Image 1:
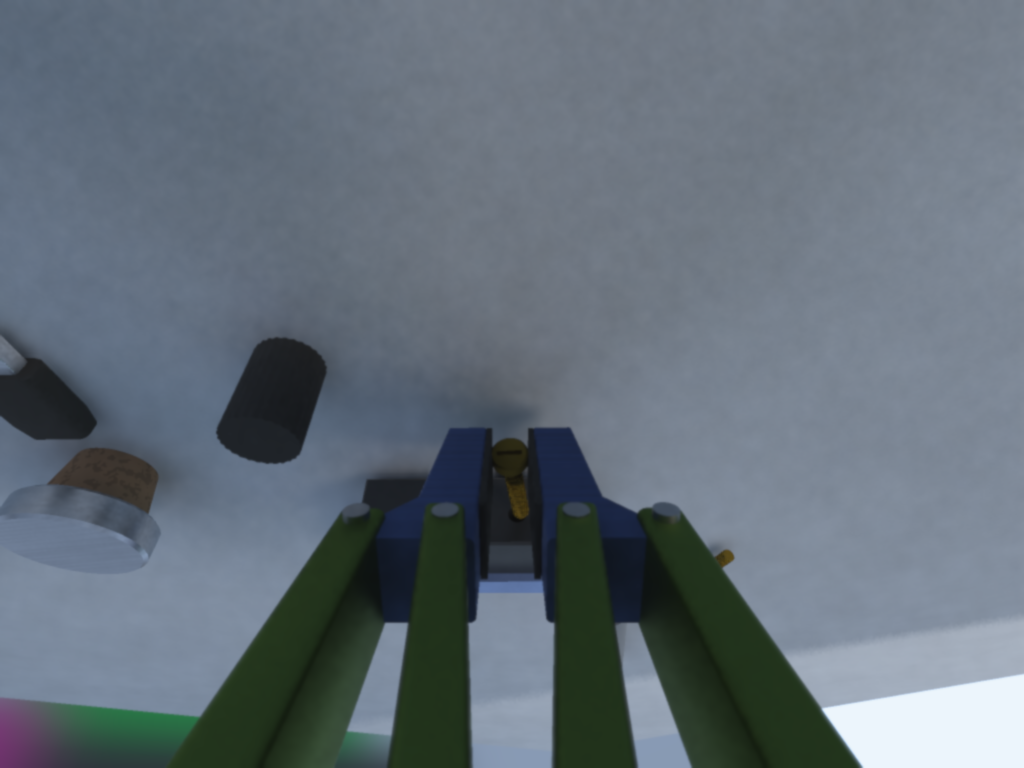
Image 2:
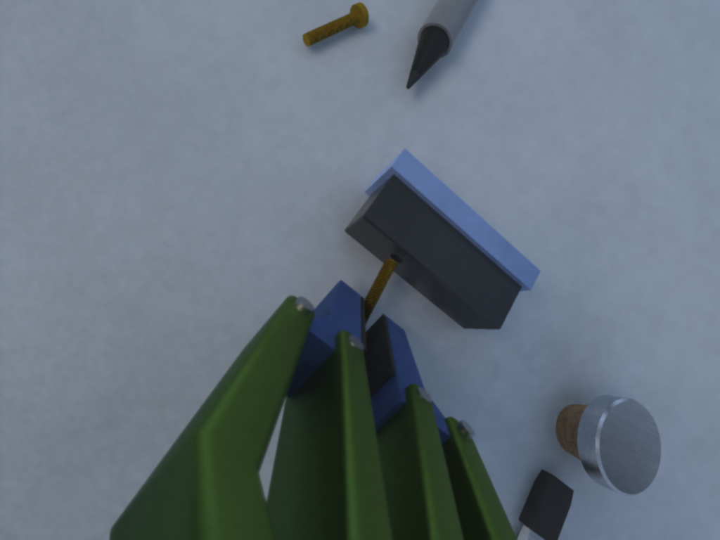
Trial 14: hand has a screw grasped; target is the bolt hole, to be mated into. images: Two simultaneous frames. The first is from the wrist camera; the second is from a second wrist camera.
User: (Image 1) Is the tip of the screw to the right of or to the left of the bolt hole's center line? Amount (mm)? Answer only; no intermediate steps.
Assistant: right, 1.1 mm

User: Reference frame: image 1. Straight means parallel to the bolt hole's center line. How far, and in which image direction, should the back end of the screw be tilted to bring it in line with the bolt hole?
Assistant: 5° to the right

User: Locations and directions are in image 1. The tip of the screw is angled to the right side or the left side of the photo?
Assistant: It is angled to the right side.

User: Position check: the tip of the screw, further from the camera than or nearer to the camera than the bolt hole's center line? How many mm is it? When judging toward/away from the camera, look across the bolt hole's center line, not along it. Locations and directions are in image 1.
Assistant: nearer, 0.4 mm

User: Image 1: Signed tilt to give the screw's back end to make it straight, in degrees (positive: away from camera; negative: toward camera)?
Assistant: +3°
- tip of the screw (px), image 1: (520, 511)
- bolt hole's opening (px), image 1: (517, 514)
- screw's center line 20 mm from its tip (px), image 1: (514, 478)
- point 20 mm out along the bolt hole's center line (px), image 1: (516, 479)
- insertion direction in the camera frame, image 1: [0.02, 0.67, 0.74]
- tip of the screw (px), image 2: (391, 261)
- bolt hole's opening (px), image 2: (396, 258)
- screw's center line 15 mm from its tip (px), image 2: (374, 294)
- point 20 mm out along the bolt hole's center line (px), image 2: (369, 299)
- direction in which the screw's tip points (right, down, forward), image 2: [0.46, -0.82, 0.33]
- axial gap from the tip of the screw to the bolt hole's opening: 2.6 mm
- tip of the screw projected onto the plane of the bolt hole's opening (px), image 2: (394, 256)
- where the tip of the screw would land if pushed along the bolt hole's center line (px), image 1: (520, 515)
